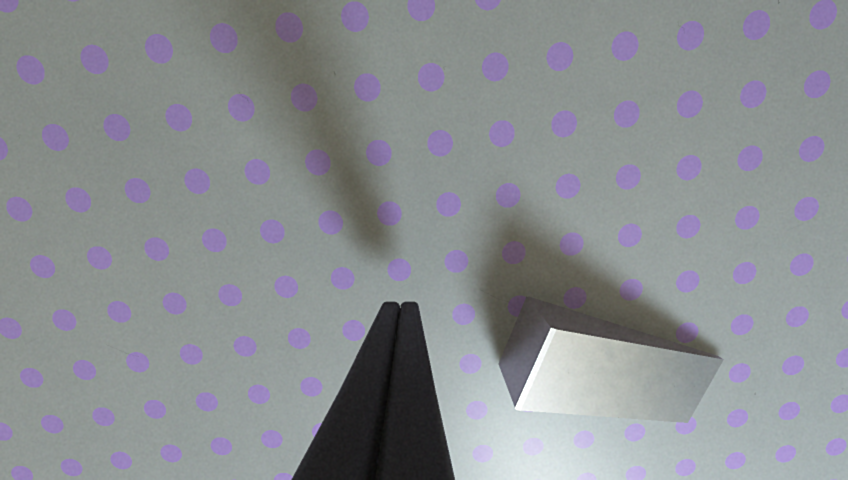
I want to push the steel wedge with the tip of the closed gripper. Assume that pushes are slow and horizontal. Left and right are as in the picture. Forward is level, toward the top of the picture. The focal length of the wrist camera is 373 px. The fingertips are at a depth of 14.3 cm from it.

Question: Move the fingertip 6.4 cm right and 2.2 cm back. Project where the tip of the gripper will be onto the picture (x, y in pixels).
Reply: [560, 363]

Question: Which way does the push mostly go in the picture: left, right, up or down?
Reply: right

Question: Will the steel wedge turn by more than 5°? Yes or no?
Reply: No
